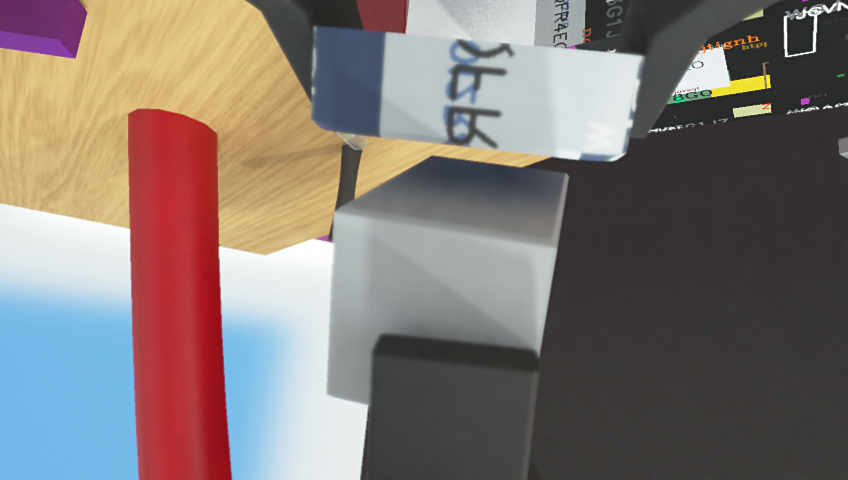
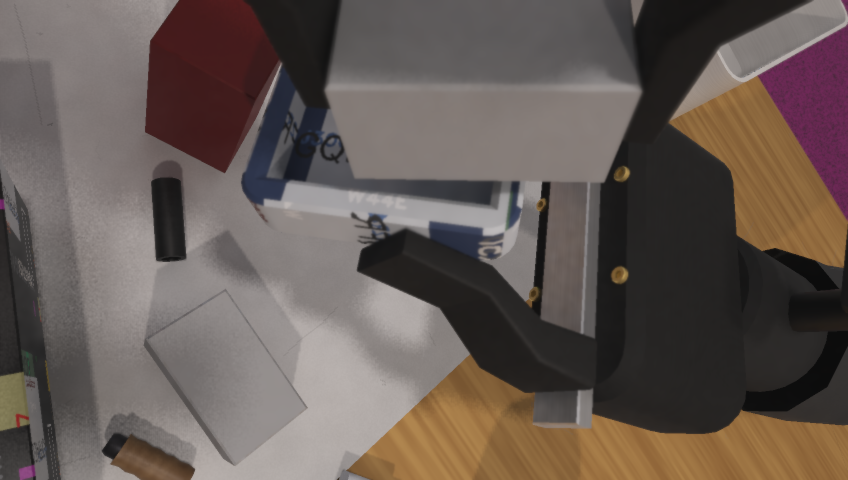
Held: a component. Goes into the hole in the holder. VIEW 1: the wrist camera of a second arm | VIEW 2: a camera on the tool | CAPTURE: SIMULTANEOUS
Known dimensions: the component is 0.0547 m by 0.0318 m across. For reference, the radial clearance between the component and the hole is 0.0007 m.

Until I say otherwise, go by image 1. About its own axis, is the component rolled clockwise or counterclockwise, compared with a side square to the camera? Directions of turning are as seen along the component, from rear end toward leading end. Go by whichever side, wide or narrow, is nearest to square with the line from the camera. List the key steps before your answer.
Across its leading end, its midline runs from (397, 174) to (560, 198)
Square to the camera, that would run from (394, 177) to (560, 195)
So it's rolled about 9° counterclockwise
So: Counterclockwise

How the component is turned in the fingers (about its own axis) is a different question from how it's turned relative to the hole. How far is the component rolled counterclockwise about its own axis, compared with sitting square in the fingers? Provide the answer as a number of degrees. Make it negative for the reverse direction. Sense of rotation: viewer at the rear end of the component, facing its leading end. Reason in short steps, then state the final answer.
Across its leading end, its midline runs from (397, 174) to (560, 198)
Square in the fingers, that would run from (394, 176) to (560, 196)
So it's rolled about 7° counterclockwise
So: 7

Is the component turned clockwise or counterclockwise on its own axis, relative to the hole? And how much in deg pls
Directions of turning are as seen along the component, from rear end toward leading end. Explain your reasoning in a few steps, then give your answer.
Across its leading end, its midline runs from (397, 174) to (560, 198)
Matched to the hole, that would run from (394, 176) to (560, 196)
So it's rolled about 7° counterclockwise
So: Counterclockwise, 7°

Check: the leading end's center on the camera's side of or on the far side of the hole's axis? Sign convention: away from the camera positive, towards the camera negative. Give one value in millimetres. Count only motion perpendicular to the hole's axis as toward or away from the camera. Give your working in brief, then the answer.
Image 1: leading end at (476, 186), hole at (481, 124)
Image 2: leading end at (478, 123), hole at (388, 130)
Let g be the gap along the axis, d the offset away from image 1's camera, and s the offset to the right in image 1
s ≈ 0.3 mm
In image 1 it looks 10.9 mm out along the axis: 0.99 g - 0.11 d = 10.9
In image 2 it looks 20.9 mm across the axis (right is positive): -0.92 d - 0.4 s = 20.9
Solving: g = 8.5 mm, d = -22.8 mm
So: -22.8
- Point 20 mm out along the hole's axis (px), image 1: (471, 214)
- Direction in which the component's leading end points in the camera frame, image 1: [0.09, -0.95, -0.30]
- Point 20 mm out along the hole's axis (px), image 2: (377, 76)
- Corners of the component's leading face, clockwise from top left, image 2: (372, 72), (590, 72), (599, 181), (359, 177)
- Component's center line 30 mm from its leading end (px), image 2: (481, 26)
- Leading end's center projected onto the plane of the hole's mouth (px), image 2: (477, 144)
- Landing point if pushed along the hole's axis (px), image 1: (481, 139)

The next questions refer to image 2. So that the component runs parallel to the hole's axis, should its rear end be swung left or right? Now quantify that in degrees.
0°

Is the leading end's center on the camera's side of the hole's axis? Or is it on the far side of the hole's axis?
Camera's side
